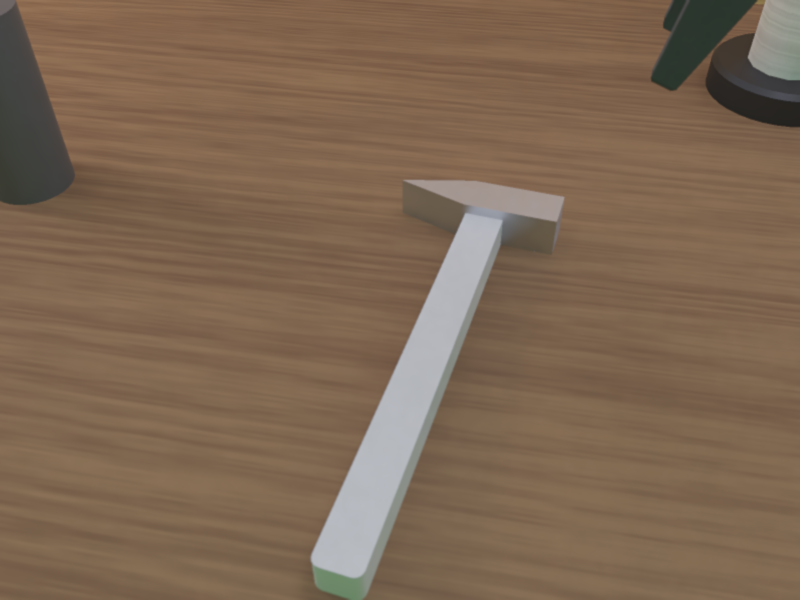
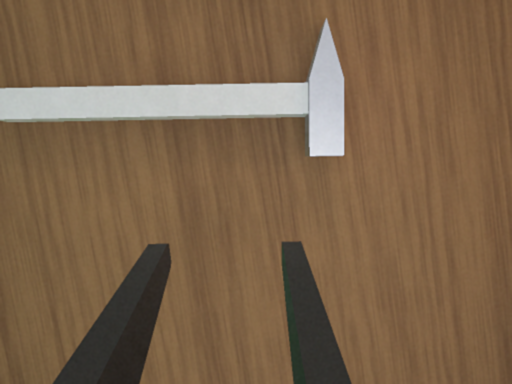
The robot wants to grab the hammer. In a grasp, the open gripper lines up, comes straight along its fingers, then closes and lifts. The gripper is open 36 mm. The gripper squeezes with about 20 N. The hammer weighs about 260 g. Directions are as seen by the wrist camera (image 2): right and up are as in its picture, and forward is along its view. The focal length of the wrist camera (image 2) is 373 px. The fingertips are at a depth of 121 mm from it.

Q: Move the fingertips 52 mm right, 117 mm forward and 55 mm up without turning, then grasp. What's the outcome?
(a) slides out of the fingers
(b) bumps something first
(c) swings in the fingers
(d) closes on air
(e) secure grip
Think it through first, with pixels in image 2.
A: Open fingertips: (294, 136) and (351, 135)
Their height above the table: 12 mm
Way in: clear.
The fingers overlap it by 11 mm from their tips.
Width at the pads: 20 mm
Once gripped, the pads press on it head-on.
Weight: about 260 g
Center of mass: (299, 103)
The pads can hold that.
Answer: e
